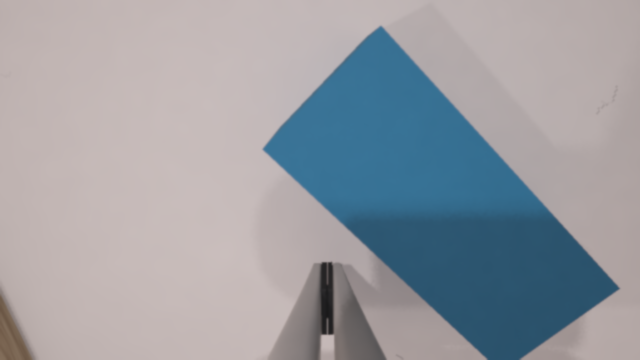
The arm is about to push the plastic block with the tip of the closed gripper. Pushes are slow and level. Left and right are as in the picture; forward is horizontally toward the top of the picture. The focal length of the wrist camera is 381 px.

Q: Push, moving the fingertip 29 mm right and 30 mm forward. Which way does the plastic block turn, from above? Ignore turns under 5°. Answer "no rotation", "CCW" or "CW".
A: no rotation

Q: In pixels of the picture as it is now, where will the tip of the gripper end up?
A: [412, 205]
